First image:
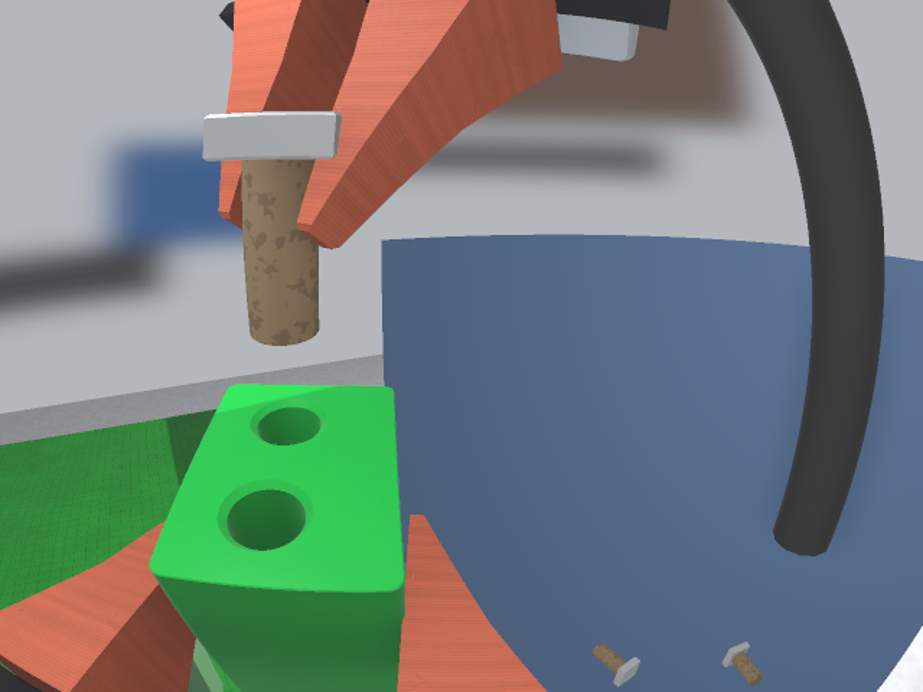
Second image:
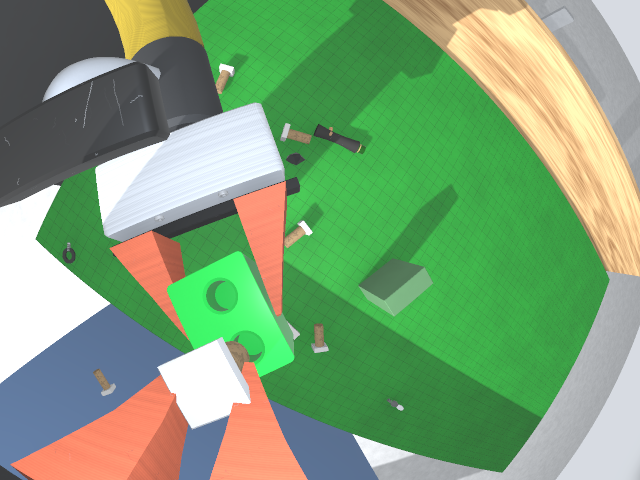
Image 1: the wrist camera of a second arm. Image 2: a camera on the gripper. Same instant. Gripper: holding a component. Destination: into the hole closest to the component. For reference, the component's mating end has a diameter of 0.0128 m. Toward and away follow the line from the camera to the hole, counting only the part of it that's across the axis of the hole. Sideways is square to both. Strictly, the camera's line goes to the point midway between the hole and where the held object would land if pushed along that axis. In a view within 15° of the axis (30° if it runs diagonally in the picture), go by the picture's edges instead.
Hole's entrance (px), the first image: (288, 420)
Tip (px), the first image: (284, 329)
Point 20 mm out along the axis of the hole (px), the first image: (277, 332)
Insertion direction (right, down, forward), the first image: [-0.09, 0.89, 0.44]
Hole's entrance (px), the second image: (246, 348)
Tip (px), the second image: (232, 357)
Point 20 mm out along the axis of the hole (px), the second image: (239, 358)
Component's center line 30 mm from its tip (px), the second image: (210, 380)
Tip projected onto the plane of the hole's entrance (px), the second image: (241, 347)
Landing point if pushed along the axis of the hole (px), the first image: (295, 425)
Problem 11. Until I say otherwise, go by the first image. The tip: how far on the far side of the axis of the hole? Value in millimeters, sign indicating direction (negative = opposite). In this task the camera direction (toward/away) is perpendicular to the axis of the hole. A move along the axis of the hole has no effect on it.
-2
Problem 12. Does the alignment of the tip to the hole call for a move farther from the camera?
Yes
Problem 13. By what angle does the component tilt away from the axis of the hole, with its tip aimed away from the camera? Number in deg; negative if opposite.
+1
